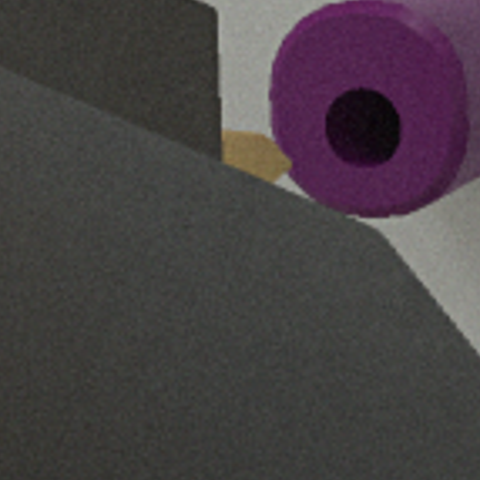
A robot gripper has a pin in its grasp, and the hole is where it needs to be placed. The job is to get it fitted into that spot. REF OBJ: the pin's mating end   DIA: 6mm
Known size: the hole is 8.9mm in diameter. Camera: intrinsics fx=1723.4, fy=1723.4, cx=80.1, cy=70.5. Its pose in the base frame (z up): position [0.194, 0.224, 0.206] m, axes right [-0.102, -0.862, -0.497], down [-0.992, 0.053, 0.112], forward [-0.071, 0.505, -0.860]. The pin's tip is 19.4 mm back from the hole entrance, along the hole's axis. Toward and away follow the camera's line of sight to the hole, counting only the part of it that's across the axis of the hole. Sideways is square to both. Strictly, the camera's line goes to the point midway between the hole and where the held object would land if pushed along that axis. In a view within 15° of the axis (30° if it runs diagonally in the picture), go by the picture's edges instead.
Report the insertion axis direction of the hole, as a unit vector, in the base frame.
[0.00, 0.00, -1.00]
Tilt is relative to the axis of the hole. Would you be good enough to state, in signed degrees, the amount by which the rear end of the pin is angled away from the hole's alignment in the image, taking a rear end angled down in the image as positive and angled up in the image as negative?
-9°
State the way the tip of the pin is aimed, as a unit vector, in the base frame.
[-0.17, 0.01, -0.98]
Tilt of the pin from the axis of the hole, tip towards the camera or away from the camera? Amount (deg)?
away, 4 deg
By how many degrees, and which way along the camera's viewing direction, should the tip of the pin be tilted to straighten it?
4° toward the camera
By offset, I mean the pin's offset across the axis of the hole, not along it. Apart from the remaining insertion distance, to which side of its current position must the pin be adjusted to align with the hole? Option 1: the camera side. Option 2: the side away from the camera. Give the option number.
1
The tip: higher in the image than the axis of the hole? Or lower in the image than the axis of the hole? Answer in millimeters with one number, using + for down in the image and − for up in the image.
0.6
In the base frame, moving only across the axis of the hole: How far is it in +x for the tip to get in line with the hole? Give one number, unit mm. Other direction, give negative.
0.8
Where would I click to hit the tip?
(288, 164)
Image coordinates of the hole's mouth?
(362, 128)
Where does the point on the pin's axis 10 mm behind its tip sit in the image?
(247, 162)
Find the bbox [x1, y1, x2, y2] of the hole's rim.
[324, 88, 401, 168]
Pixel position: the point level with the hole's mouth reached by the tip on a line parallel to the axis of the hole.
(357, 136)
